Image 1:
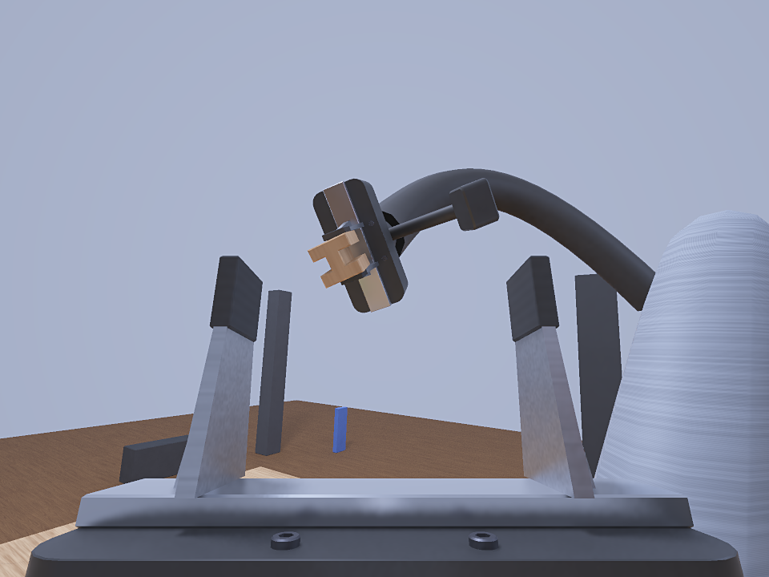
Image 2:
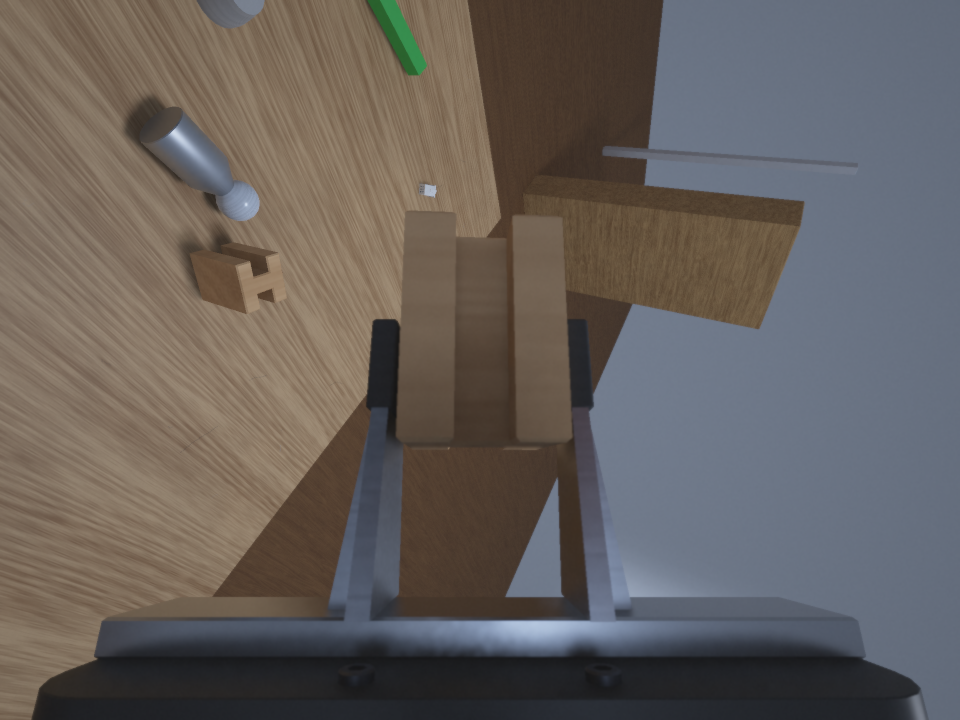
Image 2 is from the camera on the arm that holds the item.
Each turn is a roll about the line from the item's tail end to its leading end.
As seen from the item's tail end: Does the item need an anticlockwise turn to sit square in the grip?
Yes
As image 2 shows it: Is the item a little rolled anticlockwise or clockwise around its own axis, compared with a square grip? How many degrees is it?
4° clockwise
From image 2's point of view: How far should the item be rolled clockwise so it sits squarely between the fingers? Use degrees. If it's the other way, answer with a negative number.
-4
